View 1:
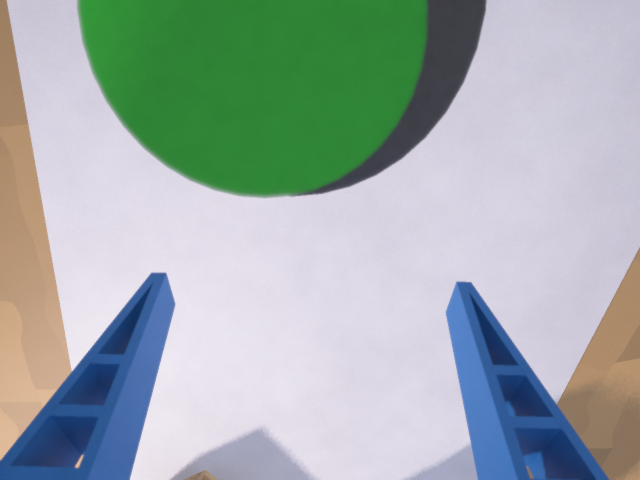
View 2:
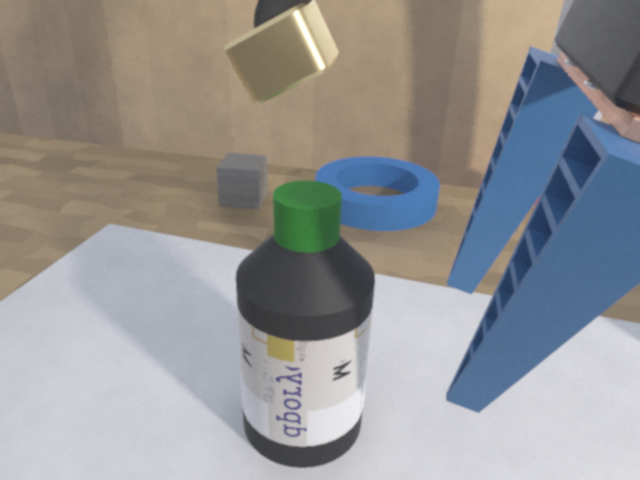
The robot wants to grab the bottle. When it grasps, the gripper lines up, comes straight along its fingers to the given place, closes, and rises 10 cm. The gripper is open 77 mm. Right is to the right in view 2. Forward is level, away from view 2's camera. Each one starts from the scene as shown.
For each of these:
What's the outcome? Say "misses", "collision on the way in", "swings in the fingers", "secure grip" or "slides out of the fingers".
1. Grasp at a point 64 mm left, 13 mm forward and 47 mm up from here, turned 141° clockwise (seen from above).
secure grip
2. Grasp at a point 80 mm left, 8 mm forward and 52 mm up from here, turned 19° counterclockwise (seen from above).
secure grip
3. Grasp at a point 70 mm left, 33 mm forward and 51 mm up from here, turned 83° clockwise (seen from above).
slides out of the fingers
